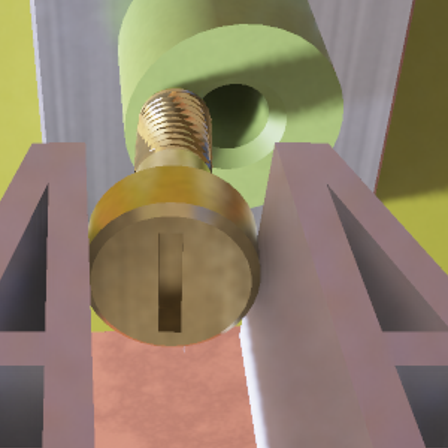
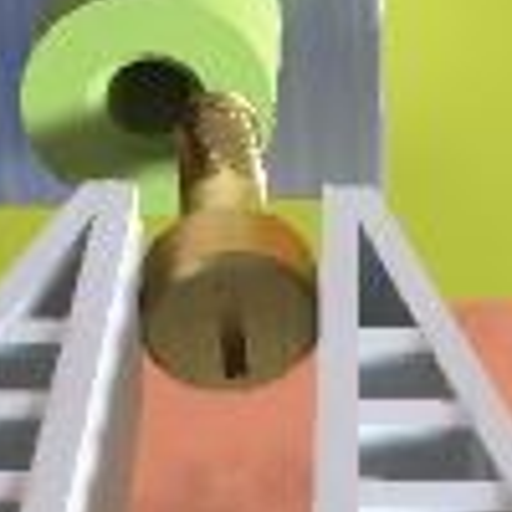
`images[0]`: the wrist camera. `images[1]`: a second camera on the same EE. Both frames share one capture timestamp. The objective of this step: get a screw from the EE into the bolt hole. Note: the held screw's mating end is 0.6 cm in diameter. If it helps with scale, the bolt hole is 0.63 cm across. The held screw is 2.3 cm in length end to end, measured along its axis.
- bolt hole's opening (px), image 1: [232, 125]
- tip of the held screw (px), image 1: [174, 119]
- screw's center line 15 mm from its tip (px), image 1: [171, 219]
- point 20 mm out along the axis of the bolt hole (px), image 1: [269, 289]
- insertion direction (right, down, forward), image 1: [0.00, -0.70, 0.71]
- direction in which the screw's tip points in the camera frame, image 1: [0.10, -0.62, 0.77]
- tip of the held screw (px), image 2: [217, 123]
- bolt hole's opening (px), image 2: [147, 106]
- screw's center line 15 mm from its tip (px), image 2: [226, 254]
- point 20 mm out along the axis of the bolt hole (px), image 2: [118, 260]
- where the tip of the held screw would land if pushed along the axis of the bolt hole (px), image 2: [217, 119]
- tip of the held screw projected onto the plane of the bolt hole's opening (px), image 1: [173, 116]

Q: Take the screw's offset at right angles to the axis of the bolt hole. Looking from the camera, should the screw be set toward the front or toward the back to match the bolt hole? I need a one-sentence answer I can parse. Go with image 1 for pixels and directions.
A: It should be set toward the back.

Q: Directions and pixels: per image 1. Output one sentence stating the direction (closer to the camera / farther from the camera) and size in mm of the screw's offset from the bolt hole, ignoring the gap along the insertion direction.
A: The screw is 2.1 mm closer to the camera.

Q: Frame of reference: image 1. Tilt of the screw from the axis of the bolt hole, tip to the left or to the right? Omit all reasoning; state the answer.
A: right

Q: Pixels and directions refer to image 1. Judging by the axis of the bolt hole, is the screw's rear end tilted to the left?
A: yes

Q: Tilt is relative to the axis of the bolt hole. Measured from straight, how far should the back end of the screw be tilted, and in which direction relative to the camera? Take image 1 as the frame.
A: 7°, away from the camera

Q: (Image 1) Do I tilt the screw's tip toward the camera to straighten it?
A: Yes.

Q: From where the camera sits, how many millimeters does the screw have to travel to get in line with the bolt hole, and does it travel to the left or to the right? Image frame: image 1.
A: 4.6 mm, to the right

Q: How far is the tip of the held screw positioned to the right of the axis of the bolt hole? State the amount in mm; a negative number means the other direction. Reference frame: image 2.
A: +5.0

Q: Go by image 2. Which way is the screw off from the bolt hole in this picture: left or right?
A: right

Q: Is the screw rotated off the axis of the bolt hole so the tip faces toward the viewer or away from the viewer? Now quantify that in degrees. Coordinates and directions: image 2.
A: 5° toward

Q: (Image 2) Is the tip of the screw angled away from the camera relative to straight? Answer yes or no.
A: no
